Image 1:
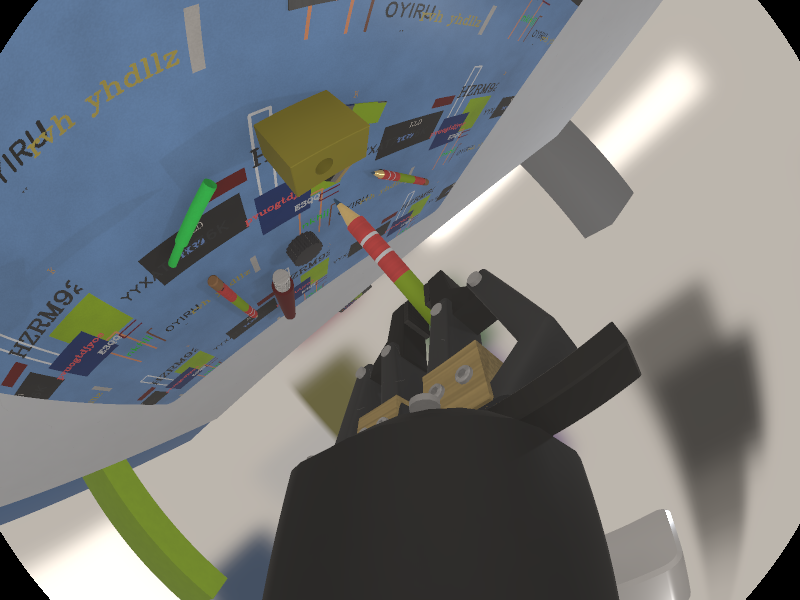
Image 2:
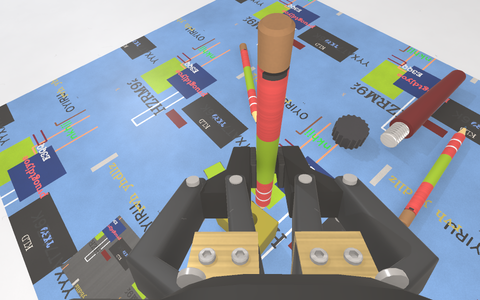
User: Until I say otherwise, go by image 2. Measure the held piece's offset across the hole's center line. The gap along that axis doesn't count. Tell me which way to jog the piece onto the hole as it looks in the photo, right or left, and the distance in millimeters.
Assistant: Left, 8 millimeters
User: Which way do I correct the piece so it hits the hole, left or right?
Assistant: left
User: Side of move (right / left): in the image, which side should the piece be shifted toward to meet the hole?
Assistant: Left
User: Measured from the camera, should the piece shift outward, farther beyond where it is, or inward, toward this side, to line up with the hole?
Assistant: Inward
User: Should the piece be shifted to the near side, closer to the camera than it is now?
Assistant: Yes
